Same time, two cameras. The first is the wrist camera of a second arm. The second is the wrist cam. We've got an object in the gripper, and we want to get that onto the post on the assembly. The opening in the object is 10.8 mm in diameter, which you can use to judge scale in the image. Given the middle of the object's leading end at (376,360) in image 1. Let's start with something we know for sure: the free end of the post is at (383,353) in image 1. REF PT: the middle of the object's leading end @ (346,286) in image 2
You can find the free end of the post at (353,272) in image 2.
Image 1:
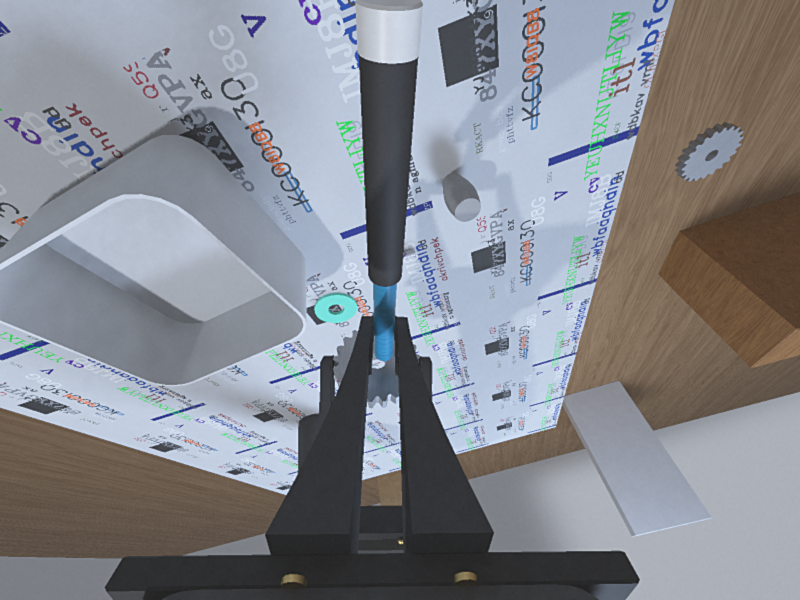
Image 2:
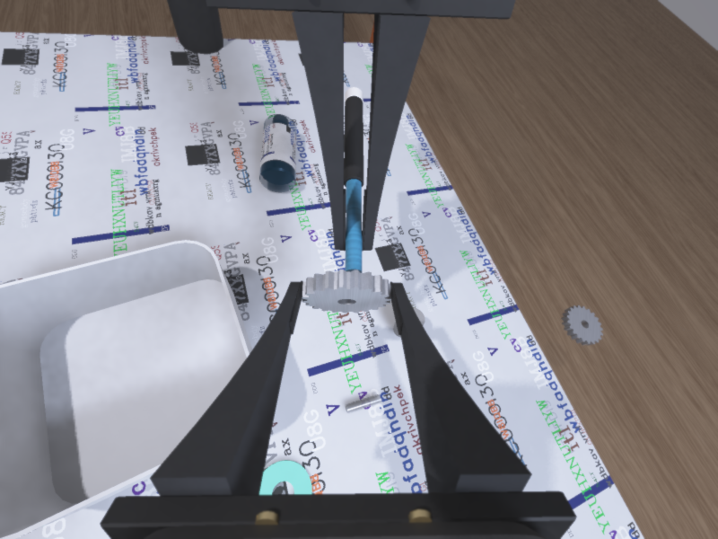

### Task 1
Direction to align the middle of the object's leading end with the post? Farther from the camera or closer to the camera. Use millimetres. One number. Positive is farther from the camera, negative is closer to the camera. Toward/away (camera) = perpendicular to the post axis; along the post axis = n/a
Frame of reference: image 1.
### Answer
-0.4
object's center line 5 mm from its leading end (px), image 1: (377,364)
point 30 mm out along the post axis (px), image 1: (383,376)
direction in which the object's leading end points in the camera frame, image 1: [0.04, -0.61, -0.80]
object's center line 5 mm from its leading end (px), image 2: (346,294)
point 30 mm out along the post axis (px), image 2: (353,322)
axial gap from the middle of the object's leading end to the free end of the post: 8.8 mm
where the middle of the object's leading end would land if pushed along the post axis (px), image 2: (347,272)
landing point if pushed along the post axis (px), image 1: (376,352)
